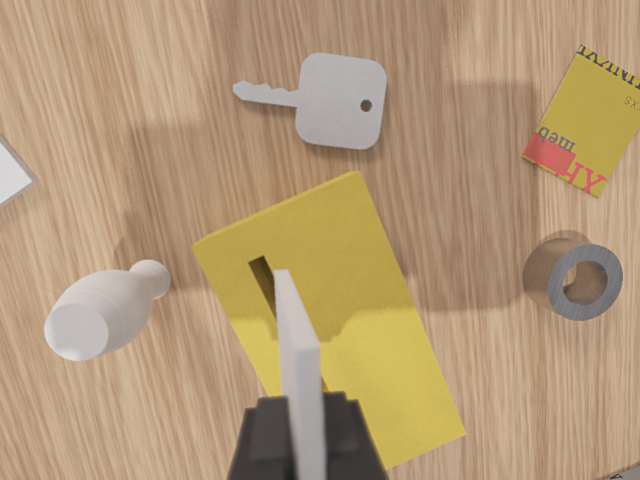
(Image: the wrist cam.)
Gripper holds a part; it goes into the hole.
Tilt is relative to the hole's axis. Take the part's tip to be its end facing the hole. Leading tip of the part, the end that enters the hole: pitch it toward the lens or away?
Toward the lens
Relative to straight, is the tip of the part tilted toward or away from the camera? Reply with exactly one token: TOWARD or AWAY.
AWAY
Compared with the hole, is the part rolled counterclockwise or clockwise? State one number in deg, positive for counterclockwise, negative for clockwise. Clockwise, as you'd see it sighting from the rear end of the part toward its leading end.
-21
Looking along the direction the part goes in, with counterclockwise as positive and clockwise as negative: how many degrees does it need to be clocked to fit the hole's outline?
21°
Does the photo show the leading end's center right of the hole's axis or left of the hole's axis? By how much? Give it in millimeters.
2 mm left
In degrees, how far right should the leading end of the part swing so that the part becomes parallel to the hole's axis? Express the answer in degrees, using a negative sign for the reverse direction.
5
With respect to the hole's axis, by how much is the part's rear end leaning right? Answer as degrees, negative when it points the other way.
5
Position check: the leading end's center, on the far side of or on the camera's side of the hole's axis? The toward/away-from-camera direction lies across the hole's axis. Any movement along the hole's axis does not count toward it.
far side
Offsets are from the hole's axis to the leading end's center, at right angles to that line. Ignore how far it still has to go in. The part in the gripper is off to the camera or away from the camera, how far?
Away from the camera, 1 mm.
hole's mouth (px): [292, 333]
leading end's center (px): [286, 363]
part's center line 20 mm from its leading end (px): [294, 408]
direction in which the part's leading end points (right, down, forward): [-0.17, -0.14, 0.98]
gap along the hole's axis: 16 mm
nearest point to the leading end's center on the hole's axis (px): [292, 360]
